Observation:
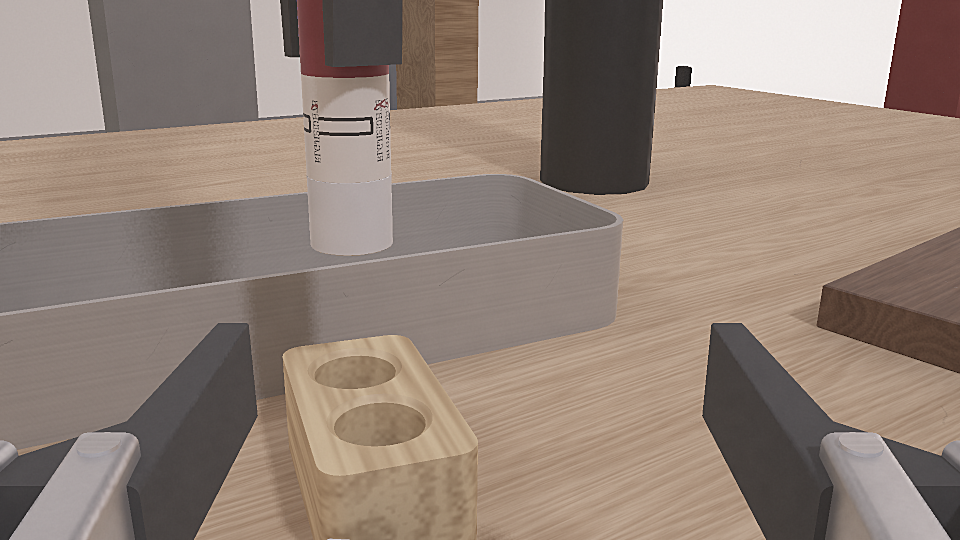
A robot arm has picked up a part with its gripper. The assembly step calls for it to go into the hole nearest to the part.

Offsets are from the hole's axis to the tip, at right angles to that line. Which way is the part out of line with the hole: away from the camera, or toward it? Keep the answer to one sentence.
It is out of line toward the camera.
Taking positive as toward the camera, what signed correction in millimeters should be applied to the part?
-7.0 mm
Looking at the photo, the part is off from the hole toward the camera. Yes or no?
Yes
